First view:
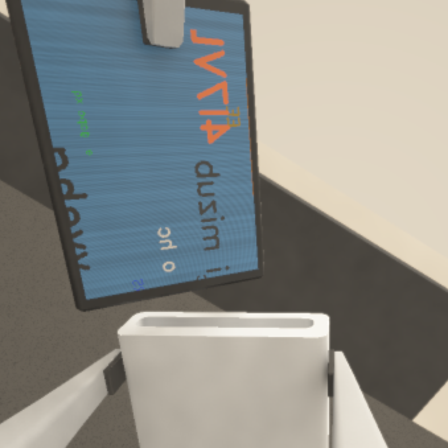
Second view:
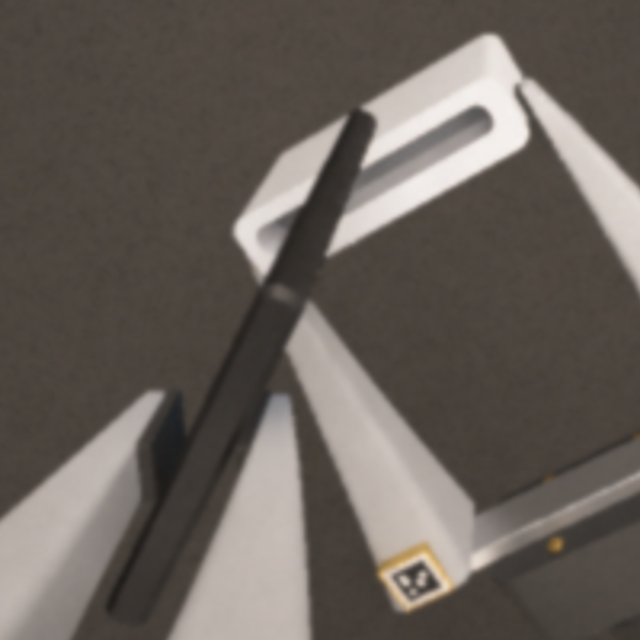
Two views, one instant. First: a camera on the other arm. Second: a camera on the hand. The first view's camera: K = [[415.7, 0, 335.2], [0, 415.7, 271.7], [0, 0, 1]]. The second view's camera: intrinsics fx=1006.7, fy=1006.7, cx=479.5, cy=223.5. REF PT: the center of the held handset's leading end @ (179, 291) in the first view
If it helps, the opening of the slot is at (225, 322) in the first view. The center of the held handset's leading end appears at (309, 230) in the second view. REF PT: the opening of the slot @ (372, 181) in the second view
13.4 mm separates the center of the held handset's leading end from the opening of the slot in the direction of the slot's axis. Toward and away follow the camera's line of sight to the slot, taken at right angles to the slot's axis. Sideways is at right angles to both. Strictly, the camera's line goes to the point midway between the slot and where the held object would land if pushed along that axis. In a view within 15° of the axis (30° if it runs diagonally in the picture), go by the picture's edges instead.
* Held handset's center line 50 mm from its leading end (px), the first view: (162, 162)
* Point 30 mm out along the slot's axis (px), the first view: (219, 252)
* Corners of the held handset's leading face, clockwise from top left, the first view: (82, 307), (257, 274), (261, 278), (82, 312)
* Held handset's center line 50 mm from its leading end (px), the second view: (267, 319)
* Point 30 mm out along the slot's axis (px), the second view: (357, 223)
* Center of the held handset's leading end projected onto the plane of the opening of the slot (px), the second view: (317, 212)
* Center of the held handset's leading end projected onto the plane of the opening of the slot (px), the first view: (183, 321)
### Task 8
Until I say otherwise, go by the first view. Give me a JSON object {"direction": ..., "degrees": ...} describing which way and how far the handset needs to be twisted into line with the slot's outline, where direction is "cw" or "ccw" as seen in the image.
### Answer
{"direction": "cw", "degrees": 32}
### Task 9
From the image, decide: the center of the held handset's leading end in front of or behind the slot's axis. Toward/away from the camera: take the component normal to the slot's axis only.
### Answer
Behind
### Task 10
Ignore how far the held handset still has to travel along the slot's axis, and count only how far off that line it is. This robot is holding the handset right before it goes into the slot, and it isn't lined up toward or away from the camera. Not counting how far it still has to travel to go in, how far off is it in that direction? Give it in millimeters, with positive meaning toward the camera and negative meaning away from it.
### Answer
-6.0 mm
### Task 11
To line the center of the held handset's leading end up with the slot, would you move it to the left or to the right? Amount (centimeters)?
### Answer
Right, 1.61 cm
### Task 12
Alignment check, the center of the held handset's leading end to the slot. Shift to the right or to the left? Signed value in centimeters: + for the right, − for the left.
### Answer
1.61
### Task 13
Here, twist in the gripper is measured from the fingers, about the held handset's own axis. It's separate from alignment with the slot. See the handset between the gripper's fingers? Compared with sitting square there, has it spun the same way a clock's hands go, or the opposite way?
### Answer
It has spun the same way as a clock's hands, by 26°.
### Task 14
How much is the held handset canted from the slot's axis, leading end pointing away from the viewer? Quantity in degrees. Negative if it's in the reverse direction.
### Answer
0
